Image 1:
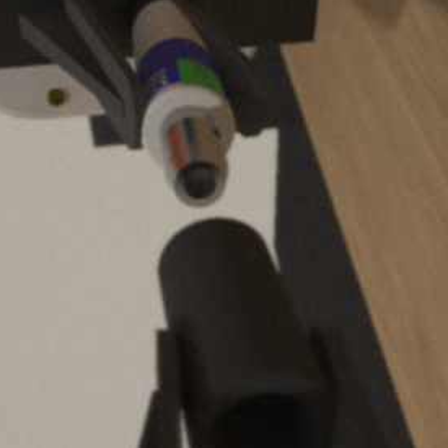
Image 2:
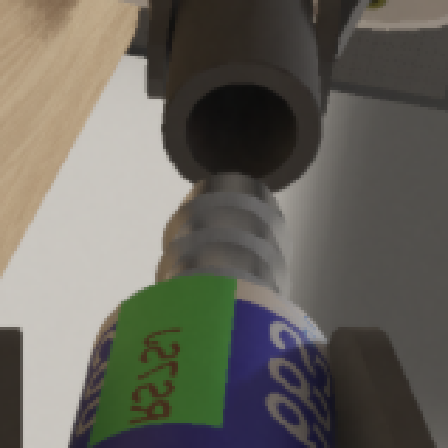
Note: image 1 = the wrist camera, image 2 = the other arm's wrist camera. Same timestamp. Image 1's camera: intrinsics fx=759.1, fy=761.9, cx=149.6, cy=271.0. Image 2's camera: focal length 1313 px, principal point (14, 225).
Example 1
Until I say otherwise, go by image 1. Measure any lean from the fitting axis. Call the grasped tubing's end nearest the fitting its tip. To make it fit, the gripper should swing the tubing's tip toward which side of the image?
Right
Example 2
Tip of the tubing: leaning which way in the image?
Left
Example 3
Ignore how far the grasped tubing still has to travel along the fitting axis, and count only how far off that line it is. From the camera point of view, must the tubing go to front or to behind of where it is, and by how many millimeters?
To front, 2.6 mm
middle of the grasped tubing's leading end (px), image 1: (213, 266)
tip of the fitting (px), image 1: (199, 184)
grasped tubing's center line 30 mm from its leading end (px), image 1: (259, 419)
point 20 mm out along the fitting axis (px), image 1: (214, 250)
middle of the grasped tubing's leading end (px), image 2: (241, 132)
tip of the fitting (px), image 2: (230, 214)
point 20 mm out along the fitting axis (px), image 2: (243, 106)
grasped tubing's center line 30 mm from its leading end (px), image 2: (244, 9)
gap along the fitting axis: 19.7 mm
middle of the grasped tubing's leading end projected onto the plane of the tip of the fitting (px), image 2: (227, 241)
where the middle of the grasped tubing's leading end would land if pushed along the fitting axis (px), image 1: (199, 200)
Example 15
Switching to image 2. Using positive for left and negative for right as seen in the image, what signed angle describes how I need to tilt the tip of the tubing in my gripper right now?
2.5°
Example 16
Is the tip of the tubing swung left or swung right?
It's swung right.
